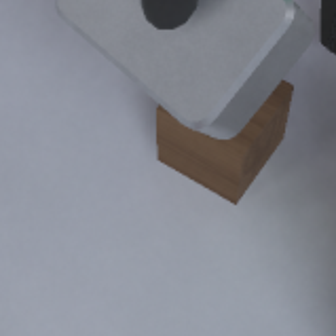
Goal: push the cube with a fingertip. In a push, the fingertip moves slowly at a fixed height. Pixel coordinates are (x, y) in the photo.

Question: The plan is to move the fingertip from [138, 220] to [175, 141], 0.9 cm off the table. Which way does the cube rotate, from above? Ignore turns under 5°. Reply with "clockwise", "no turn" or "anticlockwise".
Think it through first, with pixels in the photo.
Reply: In the photo, it goes mostly up.
The center of mass is at [223, 124]. Projected to the push's height, it's at [222, 136].
The push's line passes left of the center of mass.
Pushing up, left of the center of mass, turns it clockwise.
Answer: clockwise
